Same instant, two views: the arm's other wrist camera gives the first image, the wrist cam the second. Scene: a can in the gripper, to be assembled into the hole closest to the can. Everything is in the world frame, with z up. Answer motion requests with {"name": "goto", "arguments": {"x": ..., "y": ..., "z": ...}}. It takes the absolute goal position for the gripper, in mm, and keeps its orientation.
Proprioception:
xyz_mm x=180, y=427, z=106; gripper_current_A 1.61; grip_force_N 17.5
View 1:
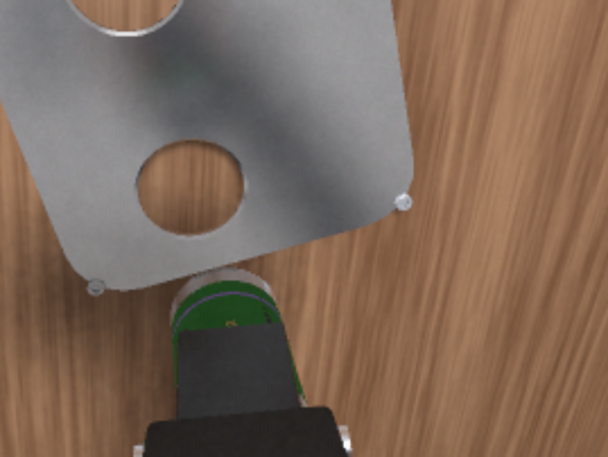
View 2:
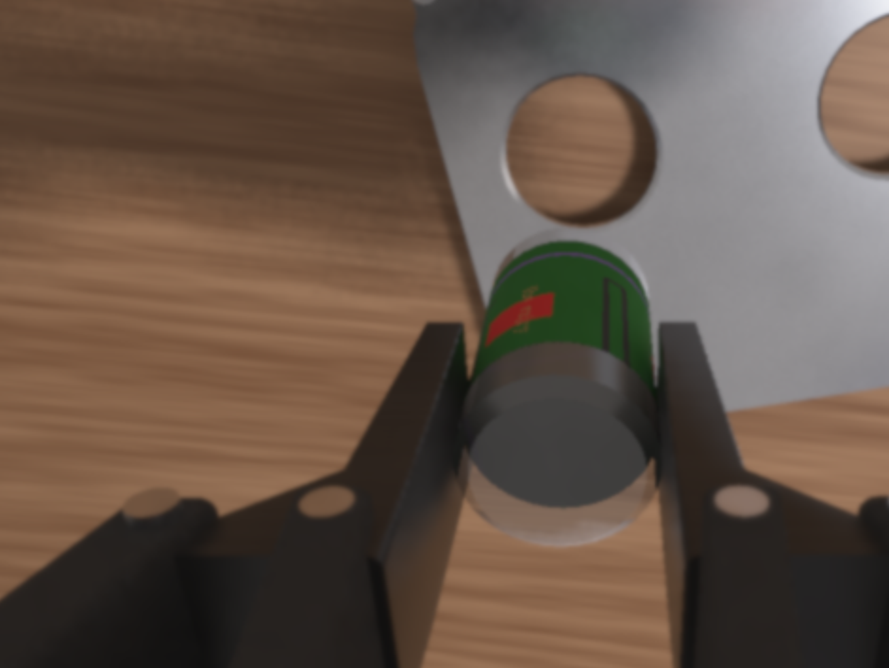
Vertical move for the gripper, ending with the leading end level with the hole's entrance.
{"name": "goto", "arguments": {"x": 180, "y": 427, "z": 41}}
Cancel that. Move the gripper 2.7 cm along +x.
{"name": "goto", "arguments": {"x": 207, "y": 427, "z": 106}}
